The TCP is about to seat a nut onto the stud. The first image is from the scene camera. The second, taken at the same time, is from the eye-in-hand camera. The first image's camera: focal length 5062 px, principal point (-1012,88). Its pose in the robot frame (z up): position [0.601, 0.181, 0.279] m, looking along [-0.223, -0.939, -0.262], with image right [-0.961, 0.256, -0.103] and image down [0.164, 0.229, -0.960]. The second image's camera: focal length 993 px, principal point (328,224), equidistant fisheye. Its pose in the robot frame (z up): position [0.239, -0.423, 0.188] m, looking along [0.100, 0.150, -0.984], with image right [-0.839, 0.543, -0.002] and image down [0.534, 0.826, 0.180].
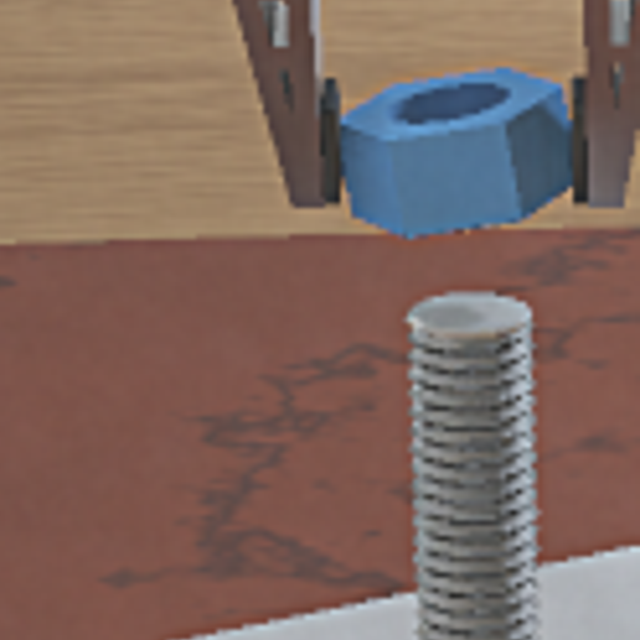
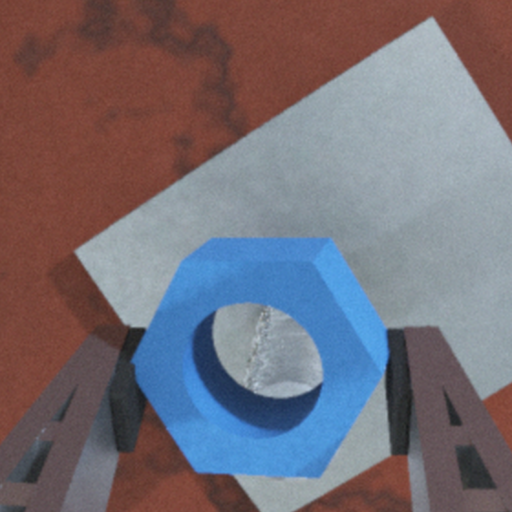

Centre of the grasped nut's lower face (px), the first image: (465,201)
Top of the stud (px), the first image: (469,311)
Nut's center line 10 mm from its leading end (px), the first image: (452,129)
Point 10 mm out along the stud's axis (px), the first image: (467,237)
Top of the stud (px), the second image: (287,435)
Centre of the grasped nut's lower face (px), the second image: (275,337)
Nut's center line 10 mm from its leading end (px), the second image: (258,362)
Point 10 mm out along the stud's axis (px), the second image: (284,464)
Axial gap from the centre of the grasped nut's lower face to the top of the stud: 0.010 m
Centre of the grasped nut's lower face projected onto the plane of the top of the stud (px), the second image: (279,316)
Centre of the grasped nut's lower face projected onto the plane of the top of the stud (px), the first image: (467,269)

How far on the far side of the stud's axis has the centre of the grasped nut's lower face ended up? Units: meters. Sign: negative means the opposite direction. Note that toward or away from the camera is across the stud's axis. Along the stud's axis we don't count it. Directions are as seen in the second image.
-0.017

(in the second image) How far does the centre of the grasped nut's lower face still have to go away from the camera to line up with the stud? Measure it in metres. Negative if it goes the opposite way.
0.017

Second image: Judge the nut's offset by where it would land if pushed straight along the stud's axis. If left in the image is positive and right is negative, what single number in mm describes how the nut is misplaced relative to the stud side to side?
+3 mm

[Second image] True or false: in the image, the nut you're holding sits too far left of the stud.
True
